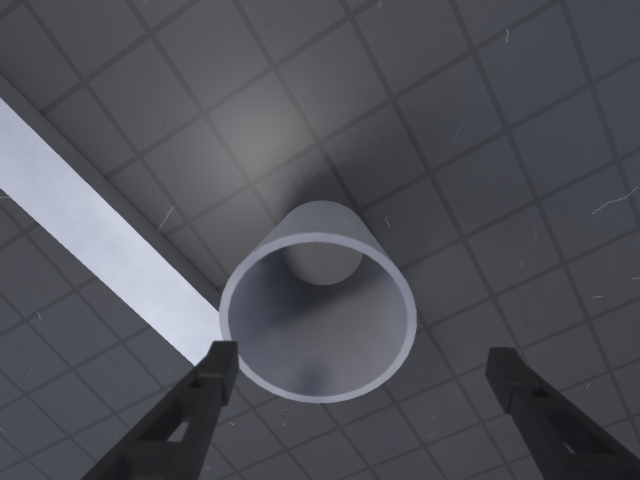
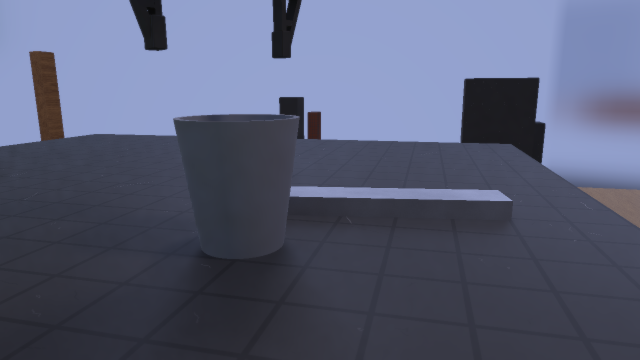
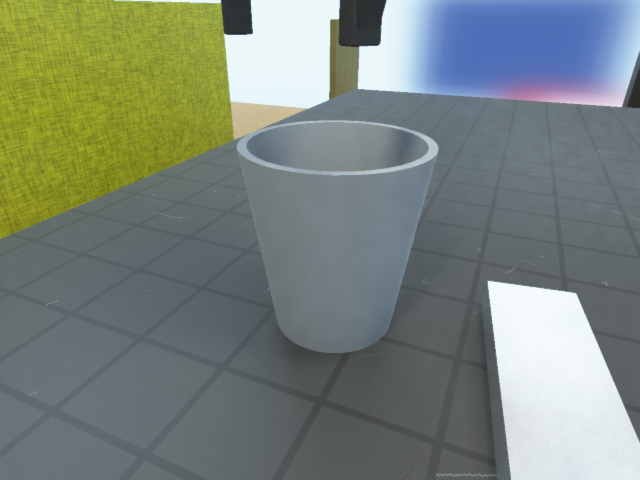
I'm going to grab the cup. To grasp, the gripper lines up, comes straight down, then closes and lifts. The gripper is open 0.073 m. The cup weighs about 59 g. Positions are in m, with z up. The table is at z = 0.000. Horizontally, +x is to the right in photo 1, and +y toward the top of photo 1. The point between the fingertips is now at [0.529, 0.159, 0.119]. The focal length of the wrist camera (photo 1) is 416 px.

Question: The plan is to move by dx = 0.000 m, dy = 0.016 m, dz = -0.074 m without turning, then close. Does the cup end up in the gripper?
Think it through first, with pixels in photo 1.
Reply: Open fingertips: [270, 224] and [433, 227]
Their height above the table: 0.045 m
Way in: a finger hits the cup at [237, 269].
Answer: No
